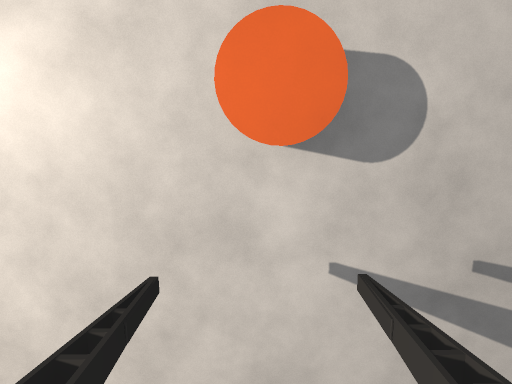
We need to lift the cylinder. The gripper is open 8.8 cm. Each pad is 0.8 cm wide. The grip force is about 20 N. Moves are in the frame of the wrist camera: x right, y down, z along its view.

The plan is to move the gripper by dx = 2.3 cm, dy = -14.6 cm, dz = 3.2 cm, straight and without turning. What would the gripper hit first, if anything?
Nothing
